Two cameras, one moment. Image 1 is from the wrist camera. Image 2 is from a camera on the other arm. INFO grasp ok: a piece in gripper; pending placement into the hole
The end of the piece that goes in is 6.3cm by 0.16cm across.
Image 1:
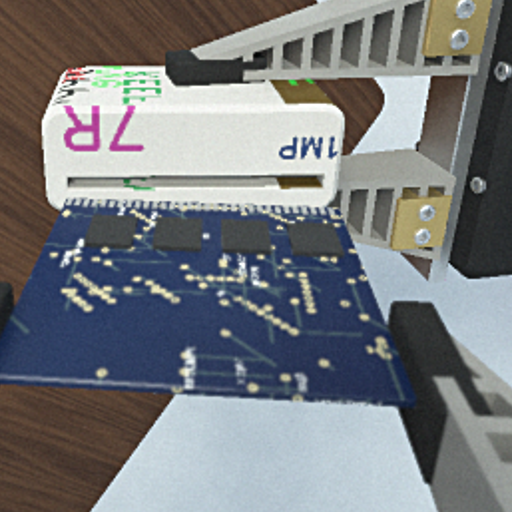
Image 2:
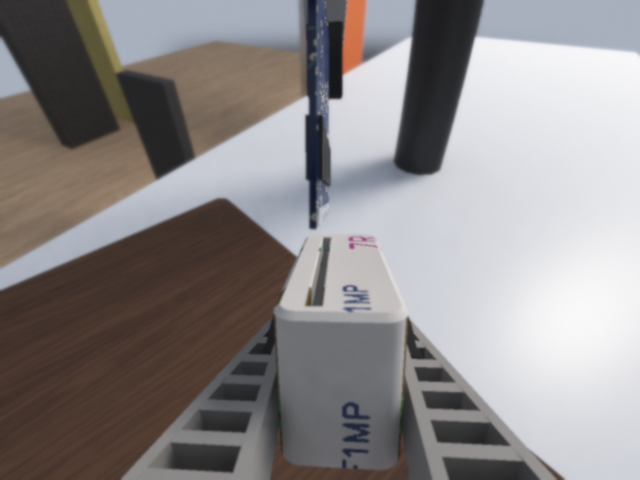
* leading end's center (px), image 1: [200, 205]
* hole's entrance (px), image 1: [196, 182]
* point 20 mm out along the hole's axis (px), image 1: [203, 219]
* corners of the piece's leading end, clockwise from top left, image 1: [71, 197], [333, 207], [333, 213], [72, 203]
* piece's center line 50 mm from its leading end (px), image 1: [195, 341]
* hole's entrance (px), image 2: [322, 260]
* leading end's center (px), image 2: [322, 218]
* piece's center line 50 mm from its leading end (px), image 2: [322, 35]
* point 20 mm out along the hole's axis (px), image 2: [321, 194]
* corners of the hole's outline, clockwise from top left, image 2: [323, 236], [330, 236], [321, 305], [306, 305]
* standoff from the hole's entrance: 13.1 mm
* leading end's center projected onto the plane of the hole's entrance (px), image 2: [322, 260]
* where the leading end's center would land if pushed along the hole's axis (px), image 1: [196, 182]
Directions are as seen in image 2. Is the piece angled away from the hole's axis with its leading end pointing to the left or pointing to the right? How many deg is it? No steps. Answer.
left, 1°
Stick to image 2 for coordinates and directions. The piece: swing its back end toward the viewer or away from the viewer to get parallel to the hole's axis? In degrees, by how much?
toward, 6°
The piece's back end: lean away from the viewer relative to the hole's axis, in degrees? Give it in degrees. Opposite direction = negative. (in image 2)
6
